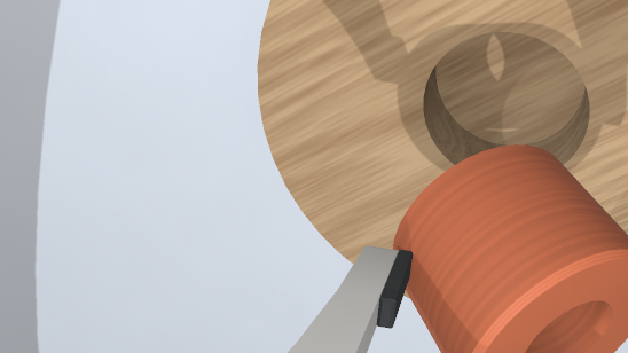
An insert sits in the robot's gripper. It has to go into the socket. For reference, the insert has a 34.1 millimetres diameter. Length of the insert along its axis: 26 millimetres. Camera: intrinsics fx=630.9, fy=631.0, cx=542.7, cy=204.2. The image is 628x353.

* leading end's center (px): [485, 225]
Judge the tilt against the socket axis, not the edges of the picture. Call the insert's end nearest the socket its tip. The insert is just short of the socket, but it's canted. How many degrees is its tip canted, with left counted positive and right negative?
+34°
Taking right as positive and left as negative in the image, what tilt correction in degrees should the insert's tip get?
34°
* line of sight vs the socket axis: 26°
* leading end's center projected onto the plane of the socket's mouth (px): [498, 139]
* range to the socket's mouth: 13.3 cm
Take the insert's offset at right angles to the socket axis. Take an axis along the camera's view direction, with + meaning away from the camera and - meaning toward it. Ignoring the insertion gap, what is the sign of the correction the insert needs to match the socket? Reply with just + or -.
-
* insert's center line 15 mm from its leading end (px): [529, 286]
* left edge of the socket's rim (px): [423, 100]
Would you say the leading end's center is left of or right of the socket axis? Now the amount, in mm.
1 mm left
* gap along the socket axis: 31 mm
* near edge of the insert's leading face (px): [502, 146]
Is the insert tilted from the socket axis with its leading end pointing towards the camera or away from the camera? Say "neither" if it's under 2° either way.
towards
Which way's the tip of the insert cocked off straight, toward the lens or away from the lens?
Toward
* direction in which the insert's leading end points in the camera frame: [-0.52, -0.62, 0.58]
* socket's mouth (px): [506, 113]
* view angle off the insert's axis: 53°
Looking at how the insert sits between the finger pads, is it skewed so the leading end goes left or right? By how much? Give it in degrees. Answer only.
34° left
